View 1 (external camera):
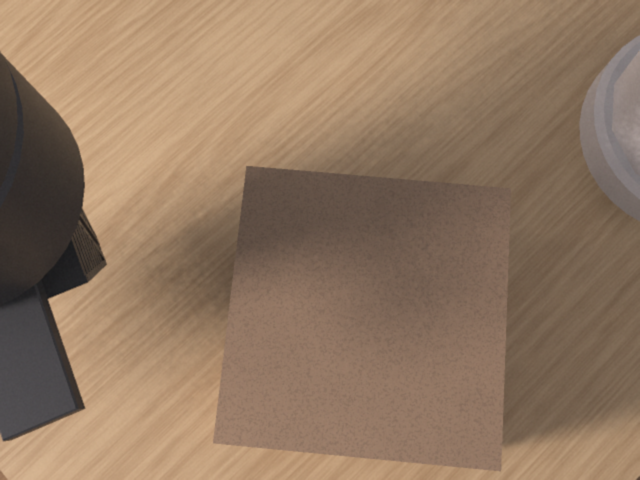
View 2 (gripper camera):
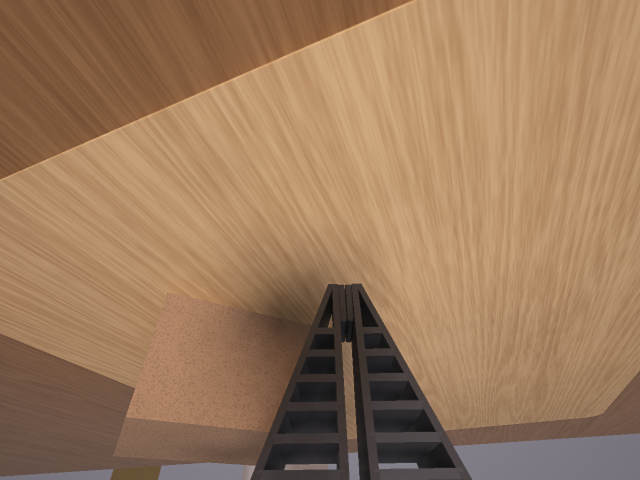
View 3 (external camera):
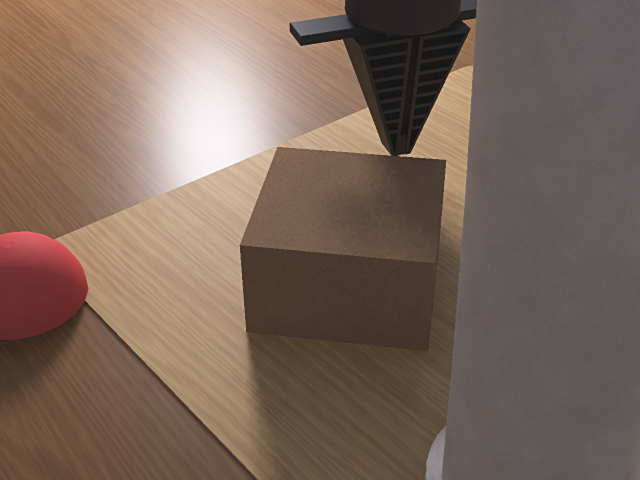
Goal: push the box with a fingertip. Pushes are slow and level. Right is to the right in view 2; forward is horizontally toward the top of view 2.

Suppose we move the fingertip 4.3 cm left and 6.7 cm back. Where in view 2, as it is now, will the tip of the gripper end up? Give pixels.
(256, 363)

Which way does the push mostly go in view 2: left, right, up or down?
left

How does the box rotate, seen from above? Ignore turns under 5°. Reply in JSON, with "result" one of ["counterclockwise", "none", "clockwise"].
{"result": "none"}
